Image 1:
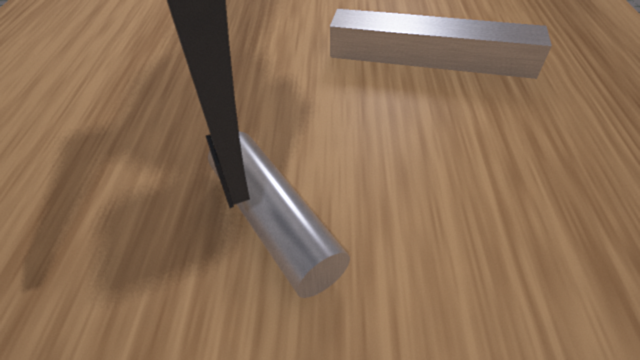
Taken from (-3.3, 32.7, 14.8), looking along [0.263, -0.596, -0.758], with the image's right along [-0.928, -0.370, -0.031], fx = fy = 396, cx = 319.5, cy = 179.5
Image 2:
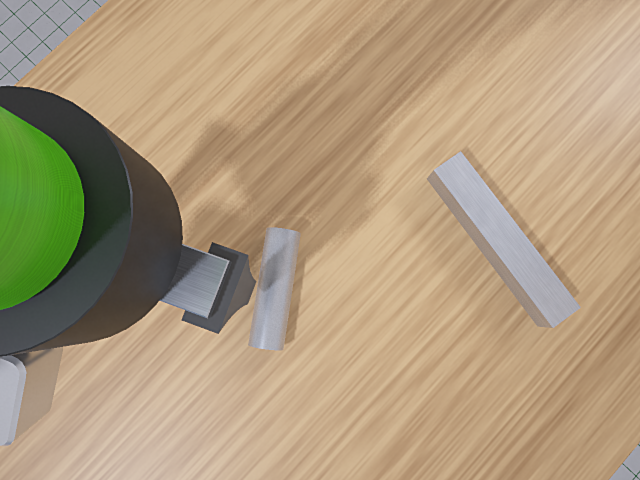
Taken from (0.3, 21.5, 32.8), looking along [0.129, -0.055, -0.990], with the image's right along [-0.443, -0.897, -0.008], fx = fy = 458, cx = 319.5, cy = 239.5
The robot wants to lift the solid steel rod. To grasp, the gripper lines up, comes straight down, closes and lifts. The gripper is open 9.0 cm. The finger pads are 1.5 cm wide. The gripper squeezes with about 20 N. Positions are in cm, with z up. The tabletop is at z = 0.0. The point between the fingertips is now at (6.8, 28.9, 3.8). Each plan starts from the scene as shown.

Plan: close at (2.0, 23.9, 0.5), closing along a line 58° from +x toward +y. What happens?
It's held firmly, and lifts cleanly.

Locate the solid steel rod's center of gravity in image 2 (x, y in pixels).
(274, 288)

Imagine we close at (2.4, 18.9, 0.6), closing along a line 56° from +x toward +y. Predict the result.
A finger hits the solid steel rod on the way in.

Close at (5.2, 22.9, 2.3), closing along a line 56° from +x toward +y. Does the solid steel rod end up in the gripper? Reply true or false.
false

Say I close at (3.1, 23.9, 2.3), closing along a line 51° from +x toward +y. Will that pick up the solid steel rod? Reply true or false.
false

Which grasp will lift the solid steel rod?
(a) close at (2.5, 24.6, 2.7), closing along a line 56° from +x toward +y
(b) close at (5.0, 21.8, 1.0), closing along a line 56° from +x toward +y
(b)

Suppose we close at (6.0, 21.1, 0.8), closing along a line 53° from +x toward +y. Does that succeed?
Yes.

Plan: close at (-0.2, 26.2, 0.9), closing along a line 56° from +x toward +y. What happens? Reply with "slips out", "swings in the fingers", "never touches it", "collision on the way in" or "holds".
holds
